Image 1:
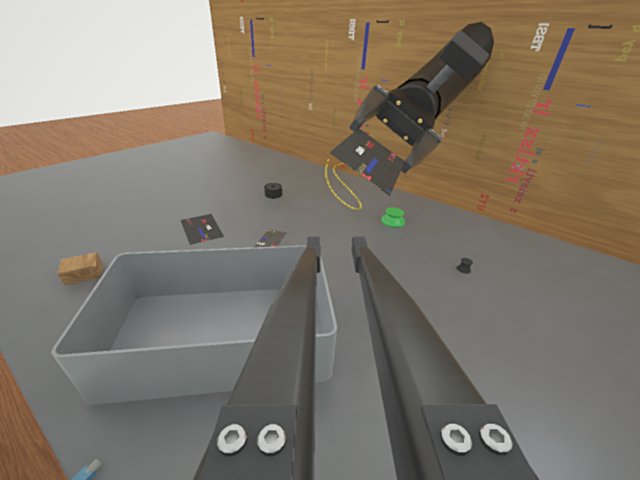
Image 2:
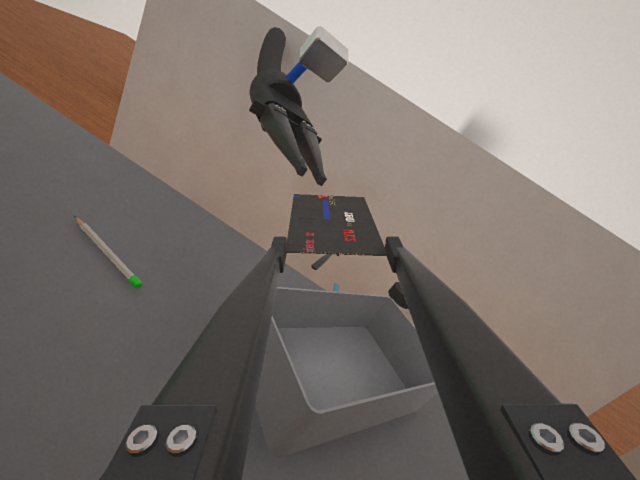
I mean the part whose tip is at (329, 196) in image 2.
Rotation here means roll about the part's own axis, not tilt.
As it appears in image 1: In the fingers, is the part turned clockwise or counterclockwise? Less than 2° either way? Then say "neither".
Counterclockwise
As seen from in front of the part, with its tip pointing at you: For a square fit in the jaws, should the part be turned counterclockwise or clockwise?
Clockwise
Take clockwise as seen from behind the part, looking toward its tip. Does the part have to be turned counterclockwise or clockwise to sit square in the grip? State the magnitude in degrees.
3° counterclockwise
